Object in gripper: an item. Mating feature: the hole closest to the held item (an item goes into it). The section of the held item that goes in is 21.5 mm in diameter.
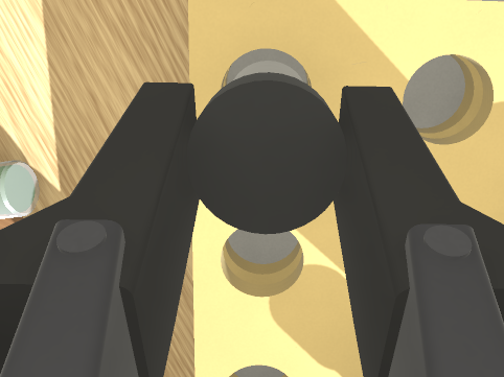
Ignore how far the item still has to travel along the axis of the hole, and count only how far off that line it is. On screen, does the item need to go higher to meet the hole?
Yes
